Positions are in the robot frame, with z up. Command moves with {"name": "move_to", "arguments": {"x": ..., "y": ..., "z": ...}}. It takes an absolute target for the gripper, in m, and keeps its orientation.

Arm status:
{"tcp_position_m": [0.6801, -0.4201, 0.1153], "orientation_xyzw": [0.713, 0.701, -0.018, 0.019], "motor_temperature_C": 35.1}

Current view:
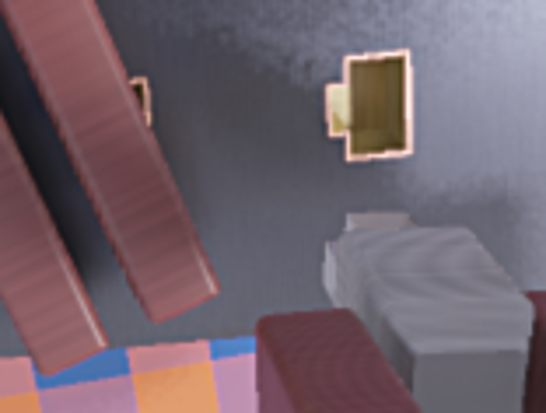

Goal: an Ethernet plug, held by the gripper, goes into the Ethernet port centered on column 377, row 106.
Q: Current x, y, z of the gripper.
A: [0.6801, -0.4201, 0.1153]
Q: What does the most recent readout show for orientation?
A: [0.713, 0.701, -0.018, 0.019]
